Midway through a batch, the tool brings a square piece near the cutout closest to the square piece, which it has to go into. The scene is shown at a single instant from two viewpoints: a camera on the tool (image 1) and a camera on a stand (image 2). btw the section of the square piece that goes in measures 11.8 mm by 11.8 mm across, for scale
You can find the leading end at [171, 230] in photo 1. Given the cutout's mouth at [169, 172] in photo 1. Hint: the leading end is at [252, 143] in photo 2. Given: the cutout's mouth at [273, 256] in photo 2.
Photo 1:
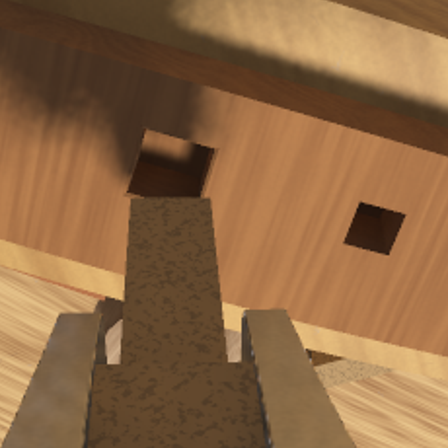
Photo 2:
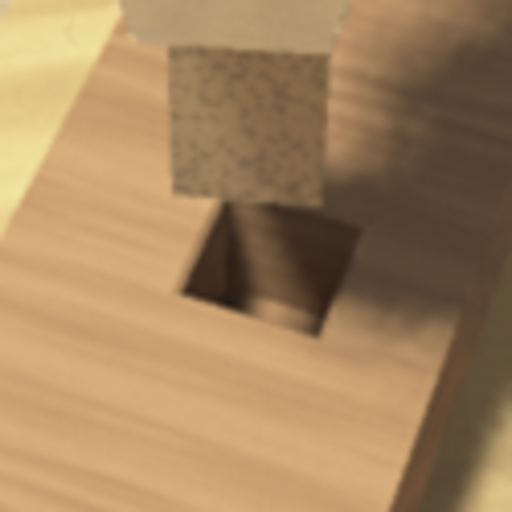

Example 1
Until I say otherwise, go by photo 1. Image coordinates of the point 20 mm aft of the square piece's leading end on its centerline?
[172, 306]

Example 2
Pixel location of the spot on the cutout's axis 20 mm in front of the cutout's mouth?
[155, 229]

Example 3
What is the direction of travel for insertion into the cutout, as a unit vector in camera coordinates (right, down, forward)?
[0.01, -0.38, 0.93]

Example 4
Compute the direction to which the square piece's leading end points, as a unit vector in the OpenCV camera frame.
[-0.10, -0.40, 0.91]

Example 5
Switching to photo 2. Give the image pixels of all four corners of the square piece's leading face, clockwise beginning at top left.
[193, 85], [320, 94], [312, 203], [181, 194]

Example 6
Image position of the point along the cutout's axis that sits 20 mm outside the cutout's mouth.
[283, 93]

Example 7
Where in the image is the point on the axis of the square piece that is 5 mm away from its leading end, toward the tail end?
[252, 106]

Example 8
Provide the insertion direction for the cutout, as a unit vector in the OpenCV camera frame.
[-0.04, 0.79, 0.61]

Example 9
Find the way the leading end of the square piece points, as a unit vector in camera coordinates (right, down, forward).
[0.00, 0.72, 0.69]

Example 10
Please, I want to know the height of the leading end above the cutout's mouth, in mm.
15.9

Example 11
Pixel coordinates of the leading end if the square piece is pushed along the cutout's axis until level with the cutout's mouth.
[245, 271]

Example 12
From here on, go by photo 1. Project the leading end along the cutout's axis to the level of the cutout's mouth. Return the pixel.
[180, 184]

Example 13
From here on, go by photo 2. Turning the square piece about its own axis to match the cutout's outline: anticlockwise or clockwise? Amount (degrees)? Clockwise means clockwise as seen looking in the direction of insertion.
15° clockwise

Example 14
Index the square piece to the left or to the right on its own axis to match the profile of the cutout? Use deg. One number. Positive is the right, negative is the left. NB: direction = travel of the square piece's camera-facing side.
-15

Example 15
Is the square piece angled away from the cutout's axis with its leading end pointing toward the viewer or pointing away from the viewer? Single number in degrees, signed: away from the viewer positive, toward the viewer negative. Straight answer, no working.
6

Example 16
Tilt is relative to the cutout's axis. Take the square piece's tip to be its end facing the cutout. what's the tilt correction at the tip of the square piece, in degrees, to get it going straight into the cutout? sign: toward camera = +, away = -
+6°

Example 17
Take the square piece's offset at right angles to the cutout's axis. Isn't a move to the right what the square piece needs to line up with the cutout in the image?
Yes

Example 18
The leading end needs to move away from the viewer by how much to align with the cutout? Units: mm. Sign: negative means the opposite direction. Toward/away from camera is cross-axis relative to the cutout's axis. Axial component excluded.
1.8

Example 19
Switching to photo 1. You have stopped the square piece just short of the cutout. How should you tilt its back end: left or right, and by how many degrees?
Left, 7°

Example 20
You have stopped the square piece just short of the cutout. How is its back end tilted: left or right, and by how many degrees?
Right, 7°
